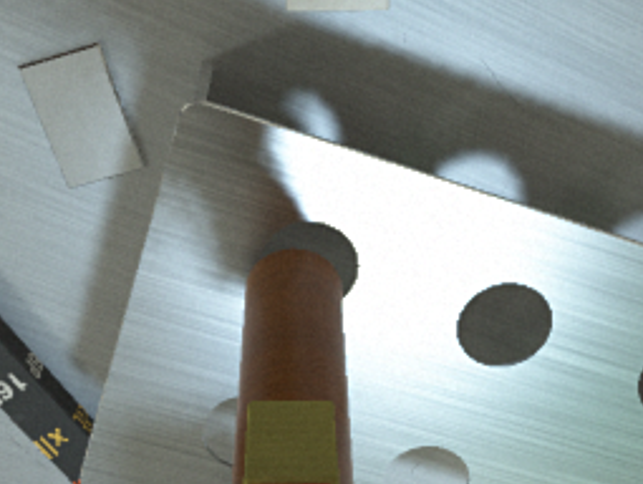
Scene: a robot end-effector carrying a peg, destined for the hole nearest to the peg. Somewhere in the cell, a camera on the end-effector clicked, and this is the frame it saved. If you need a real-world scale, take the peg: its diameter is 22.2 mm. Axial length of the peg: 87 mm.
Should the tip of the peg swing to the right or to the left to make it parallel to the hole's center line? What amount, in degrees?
left, 0.8 degrees

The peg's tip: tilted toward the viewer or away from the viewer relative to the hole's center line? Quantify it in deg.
toward, 6.2 degrees

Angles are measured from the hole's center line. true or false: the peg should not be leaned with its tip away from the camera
false

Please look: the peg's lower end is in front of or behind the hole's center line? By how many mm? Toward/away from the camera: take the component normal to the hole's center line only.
behind, 3 mm

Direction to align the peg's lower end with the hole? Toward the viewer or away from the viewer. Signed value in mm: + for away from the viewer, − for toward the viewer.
-3

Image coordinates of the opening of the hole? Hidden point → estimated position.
(309, 267)

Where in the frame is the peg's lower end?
(293, 290)

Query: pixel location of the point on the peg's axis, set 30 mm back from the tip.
(293, 370)

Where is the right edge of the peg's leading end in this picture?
(342, 289)

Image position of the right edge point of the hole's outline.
(359, 265)

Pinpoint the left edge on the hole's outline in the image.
(260, 268)

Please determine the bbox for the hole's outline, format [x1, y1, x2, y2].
[260, 220, 359, 311]

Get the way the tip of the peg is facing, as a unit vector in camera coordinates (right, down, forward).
[0.00, -0.64, 0.77]

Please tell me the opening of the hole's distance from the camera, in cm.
24.4 cm

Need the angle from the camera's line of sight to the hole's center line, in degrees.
25.4 degrees

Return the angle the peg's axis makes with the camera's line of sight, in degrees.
32.8 degrees

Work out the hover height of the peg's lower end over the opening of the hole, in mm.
5 mm

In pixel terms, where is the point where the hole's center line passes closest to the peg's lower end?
(310, 276)

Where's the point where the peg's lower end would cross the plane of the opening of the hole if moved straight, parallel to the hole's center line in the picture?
(293, 281)

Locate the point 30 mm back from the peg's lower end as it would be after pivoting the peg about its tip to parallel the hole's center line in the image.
(294, 356)
